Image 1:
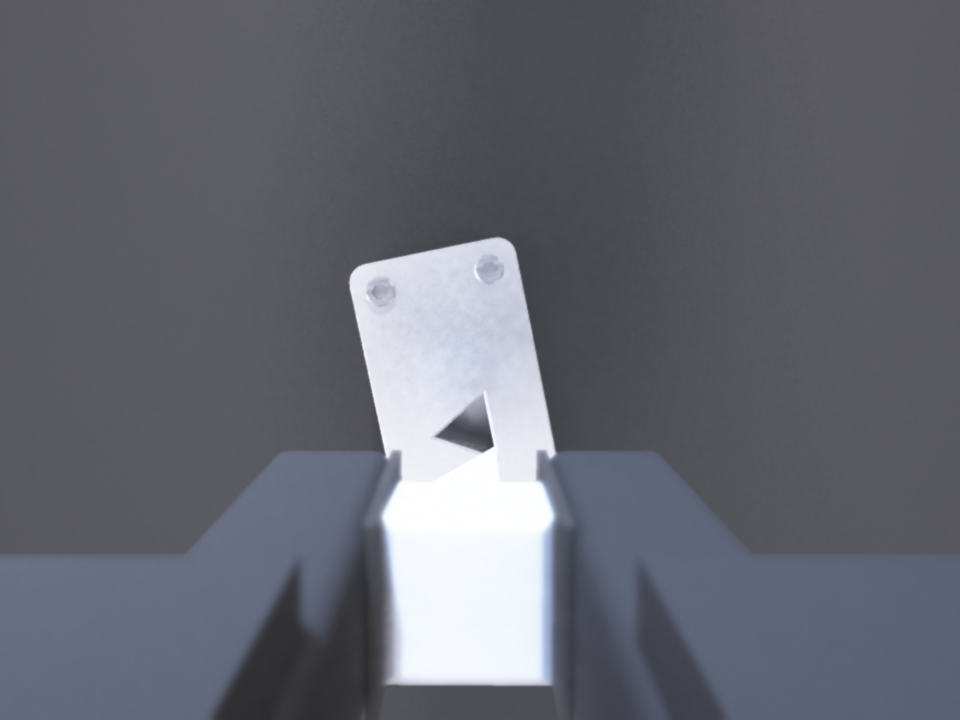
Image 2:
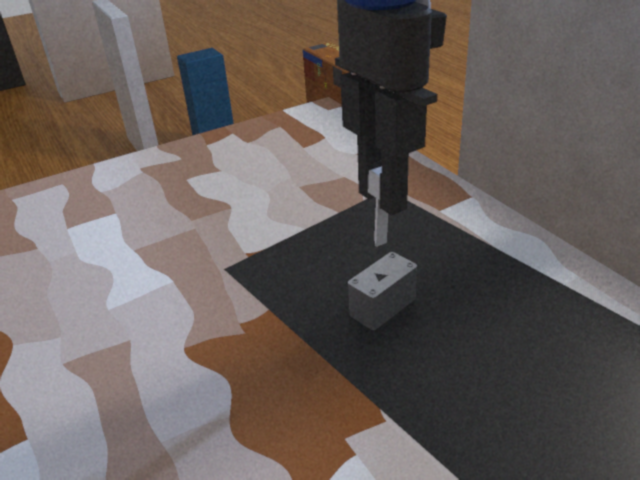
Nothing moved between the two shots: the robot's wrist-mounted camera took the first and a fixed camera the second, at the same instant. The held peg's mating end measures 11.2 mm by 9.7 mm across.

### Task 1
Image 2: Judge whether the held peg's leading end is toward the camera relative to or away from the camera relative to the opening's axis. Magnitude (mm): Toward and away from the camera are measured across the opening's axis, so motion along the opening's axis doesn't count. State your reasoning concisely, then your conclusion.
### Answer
Tip at (378,243), opening at (380,276)
Gap along the axis ≈ 36.8 mm
Pushed straight in, it lands at (379,277)
Its miss has a component of 0.9 px toward the camera
Scale that way ≈ 0.72 px/mm
Offset = 0.9 / 0.72 = 1.2 mm
Answer: Toward, 1.2 mm
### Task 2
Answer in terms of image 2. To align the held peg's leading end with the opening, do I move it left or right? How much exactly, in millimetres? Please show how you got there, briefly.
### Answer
Tip at (378,243), opening at (380,276)
Gap along the axis ≈ 36.8 mm
Pushed straight in, it lands at (379,277)
Its miss has a component of 1.4 px left
Scale that way ≈ 1.14 px/mm
Offset = 1.4 / 1.14 = 1.2 mm
Answer: Right, 1.2 mm
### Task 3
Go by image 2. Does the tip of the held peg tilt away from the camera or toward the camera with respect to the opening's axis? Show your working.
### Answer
If it were straight, the held peg would be seen about 54° from end-on
It's seen about 57° from end-on
Its tail end leans 57 - 54 = 3° away from the camera, so its tip points toward the camera
Answer: Toward
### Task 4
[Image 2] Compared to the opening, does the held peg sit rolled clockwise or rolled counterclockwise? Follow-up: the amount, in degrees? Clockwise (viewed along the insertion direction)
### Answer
Clockwise, 12°
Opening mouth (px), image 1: (471,430)
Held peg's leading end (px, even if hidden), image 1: (474,482)
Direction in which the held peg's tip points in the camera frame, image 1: [0.01, -0.03, 1.00]
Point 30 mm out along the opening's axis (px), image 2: (380,248)
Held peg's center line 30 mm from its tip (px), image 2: (380,212)
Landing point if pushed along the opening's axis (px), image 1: (473,439)
